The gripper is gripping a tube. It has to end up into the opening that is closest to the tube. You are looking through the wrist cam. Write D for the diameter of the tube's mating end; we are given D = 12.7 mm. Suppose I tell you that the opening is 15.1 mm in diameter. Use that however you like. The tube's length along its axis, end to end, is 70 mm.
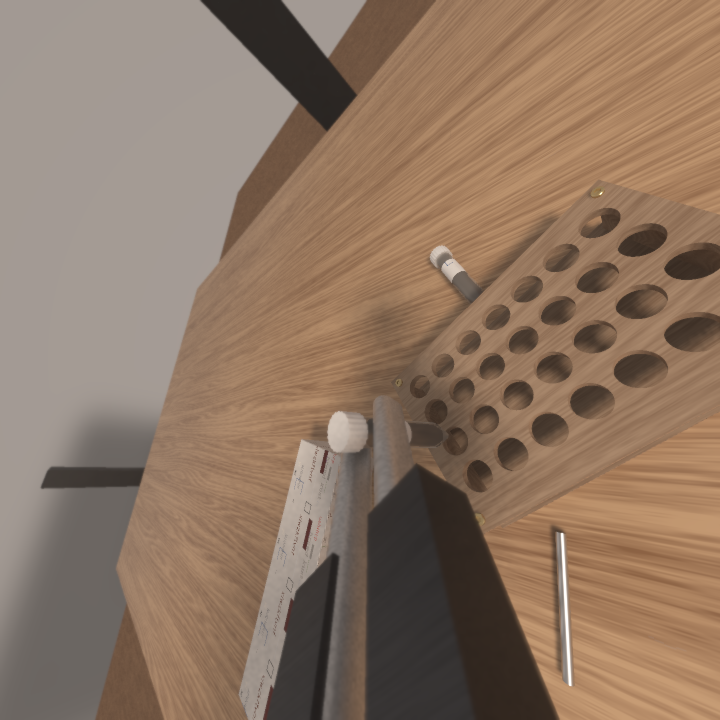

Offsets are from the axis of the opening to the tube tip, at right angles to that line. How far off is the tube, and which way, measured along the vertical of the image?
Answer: 1.9 mm toward the top
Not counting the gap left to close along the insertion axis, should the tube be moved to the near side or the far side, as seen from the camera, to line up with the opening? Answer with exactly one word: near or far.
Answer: near
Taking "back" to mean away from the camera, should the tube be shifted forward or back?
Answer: forward
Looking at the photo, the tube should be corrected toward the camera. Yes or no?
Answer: Yes
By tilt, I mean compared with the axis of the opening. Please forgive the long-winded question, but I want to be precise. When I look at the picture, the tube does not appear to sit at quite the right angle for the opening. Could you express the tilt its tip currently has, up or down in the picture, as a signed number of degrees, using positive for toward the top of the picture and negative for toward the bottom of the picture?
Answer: +4.6°
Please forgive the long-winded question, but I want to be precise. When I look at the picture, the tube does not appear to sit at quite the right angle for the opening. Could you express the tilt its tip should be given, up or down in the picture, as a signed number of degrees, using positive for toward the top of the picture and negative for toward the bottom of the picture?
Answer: -4.6°
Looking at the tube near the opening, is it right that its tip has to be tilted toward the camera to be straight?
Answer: No
